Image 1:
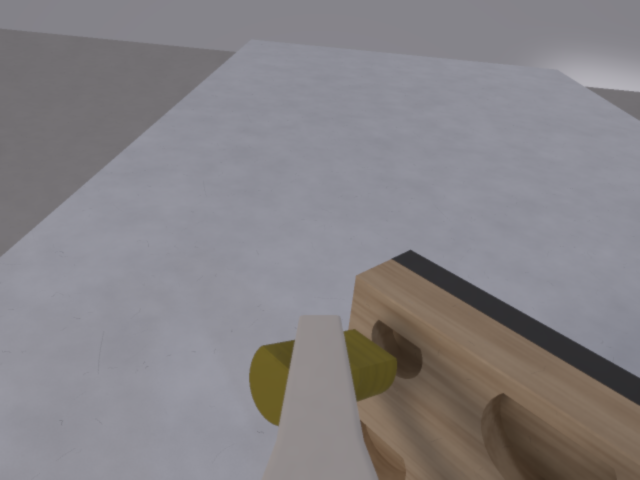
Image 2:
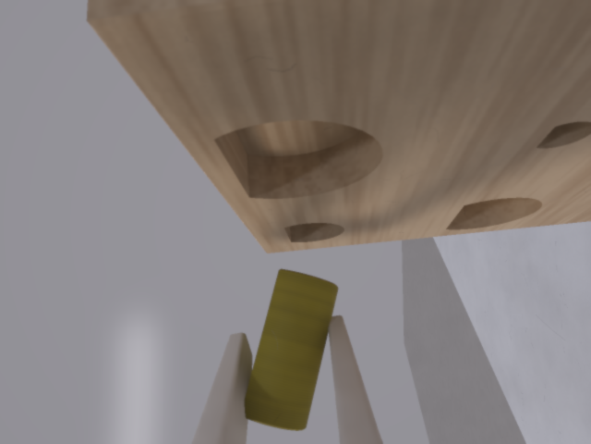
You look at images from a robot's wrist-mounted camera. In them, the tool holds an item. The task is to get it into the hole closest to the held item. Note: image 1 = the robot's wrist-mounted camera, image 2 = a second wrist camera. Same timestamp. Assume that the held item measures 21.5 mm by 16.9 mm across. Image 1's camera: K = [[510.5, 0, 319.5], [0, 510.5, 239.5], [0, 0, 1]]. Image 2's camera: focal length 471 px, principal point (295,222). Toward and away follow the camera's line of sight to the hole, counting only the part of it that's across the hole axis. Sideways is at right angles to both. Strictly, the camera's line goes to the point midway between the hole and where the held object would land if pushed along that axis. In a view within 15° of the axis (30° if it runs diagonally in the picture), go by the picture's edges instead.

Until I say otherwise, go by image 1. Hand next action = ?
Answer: Tilt the item's rear end 11° toward the bottom of the picture and 16° further from the camera, pivoting on its leading end. Shift the item 1 mm toward the bottom of the picture and 2 mm further from the camera. Then guide it straight in.
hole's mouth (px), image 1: (395,348)
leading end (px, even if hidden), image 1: (369,359)
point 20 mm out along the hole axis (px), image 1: (354,374)
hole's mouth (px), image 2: (308,233)
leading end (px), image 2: (303,278)
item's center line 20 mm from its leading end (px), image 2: (286,345)
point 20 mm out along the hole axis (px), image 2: (314,299)
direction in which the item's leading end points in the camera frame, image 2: [0.25, -0.94, 0.23]
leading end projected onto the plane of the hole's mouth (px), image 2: (300,234)
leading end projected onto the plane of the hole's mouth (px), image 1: (397,342)
